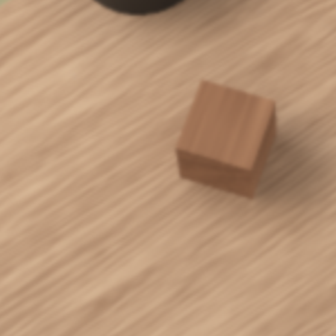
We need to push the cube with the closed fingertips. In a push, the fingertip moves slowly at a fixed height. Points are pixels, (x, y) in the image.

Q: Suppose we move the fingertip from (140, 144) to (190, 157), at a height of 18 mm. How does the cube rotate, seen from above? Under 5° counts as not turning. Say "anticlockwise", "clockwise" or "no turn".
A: anticlockwise
